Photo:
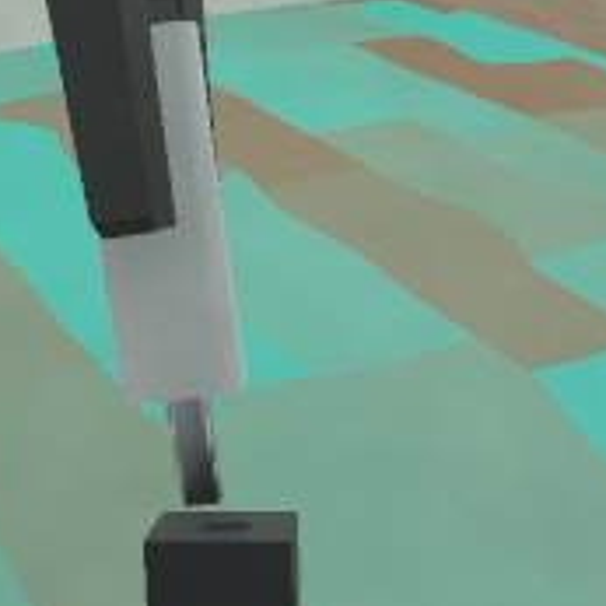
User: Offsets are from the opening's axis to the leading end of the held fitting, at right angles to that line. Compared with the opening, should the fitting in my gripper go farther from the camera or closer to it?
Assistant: It should go closer to the camera.

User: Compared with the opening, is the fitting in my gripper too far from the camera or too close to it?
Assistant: It's too far from the camera.

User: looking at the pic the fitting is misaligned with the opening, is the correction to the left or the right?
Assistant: to the right

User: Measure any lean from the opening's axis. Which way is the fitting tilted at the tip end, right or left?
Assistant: Right
